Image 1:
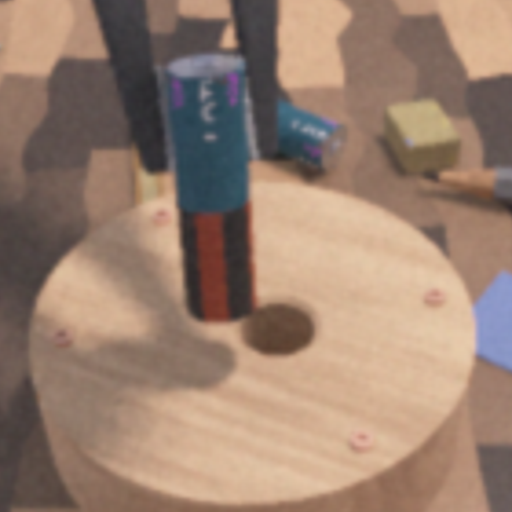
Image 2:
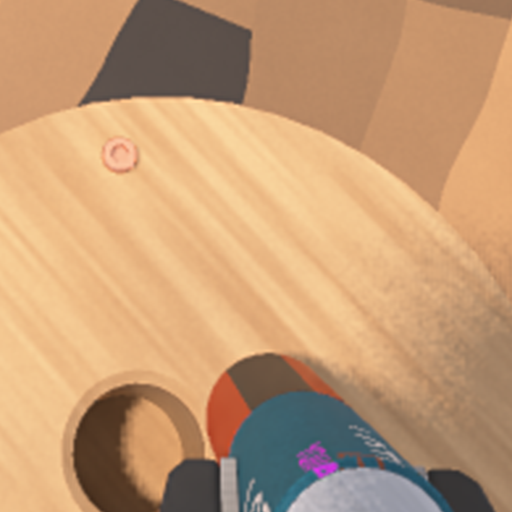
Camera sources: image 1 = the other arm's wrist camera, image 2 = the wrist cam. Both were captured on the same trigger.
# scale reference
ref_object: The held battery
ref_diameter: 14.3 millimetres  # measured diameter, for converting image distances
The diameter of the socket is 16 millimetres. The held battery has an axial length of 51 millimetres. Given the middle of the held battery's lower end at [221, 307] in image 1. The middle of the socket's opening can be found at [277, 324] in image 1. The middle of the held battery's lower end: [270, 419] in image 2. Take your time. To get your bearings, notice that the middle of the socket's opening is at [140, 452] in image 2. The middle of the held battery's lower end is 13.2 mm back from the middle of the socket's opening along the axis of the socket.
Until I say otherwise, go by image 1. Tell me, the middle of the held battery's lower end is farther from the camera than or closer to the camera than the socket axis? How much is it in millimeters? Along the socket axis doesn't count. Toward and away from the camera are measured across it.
8 mm closer
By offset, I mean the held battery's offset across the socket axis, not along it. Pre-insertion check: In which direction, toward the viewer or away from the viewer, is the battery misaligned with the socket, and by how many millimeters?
Toward the viewer, 8 mm
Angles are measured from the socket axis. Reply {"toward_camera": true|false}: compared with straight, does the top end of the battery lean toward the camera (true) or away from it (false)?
{"toward_camera": false}
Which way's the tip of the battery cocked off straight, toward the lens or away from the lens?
Toward
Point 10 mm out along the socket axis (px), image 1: [276, 290]
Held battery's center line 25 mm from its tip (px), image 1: [213, 192]
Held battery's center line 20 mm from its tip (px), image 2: [298, 462]
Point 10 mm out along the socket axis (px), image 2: [149, 450]
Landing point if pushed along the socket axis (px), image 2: [248, 424]
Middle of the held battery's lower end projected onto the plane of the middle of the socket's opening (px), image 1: [224, 353]
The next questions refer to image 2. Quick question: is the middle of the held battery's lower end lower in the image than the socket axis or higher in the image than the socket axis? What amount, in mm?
3 mm higher
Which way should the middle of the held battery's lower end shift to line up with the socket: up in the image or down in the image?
Down
